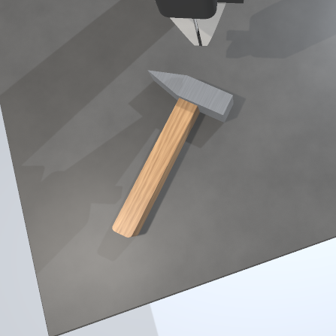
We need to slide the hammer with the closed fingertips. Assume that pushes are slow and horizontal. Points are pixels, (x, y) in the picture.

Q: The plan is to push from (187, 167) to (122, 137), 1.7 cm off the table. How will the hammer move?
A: It slides, and turns clockwise by about 40° (seen from above).
